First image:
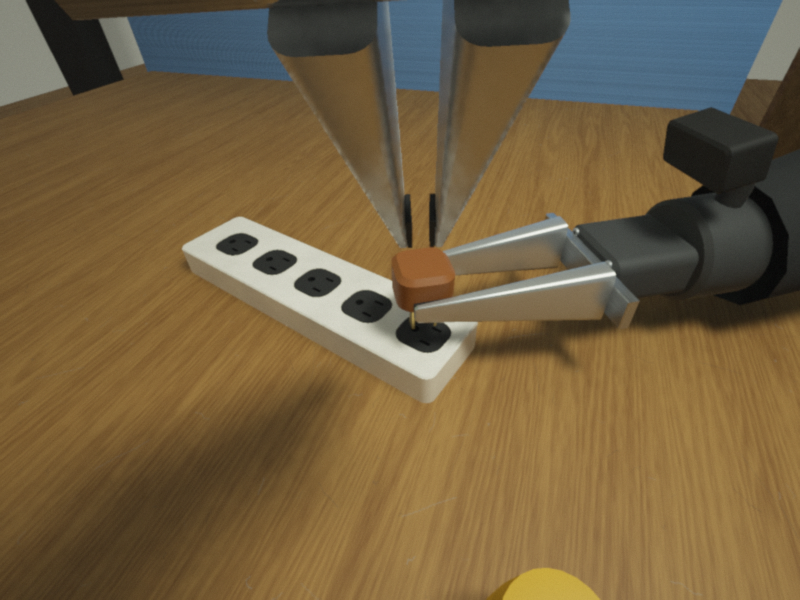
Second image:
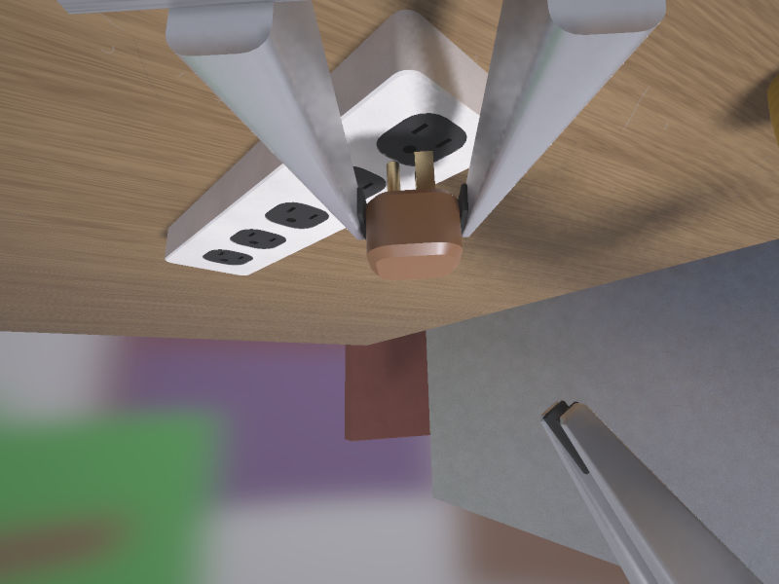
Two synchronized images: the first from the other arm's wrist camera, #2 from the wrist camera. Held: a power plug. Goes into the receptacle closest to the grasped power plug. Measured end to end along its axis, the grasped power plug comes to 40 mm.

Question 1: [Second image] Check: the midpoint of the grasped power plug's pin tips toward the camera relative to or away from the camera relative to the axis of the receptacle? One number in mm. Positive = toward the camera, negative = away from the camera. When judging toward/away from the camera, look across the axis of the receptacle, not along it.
0

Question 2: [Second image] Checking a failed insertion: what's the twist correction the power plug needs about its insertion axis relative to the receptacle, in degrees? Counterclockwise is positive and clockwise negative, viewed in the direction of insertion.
43°

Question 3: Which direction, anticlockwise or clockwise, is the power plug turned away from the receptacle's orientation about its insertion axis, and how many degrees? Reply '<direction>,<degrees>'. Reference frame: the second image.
clockwise,43

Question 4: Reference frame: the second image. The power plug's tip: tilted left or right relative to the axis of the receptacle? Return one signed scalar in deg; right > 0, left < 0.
-1
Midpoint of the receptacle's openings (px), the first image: (423, 332)
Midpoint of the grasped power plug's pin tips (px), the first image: (420, 317)
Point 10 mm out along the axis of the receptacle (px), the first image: (423, 320)
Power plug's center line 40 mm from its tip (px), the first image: (422, 263)
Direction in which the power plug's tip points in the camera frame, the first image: [0.01, 0.74, 0.67]
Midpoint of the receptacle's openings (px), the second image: (421, 142)
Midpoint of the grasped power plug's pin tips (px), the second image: (409, 162)
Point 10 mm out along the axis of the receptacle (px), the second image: (422, 167)
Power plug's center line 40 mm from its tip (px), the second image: (415, 267)
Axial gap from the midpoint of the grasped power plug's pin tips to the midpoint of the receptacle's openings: 8 mm
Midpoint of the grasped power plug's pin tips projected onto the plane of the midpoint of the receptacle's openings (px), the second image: (408, 144)
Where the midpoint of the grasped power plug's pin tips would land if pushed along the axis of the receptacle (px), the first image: (420, 327)
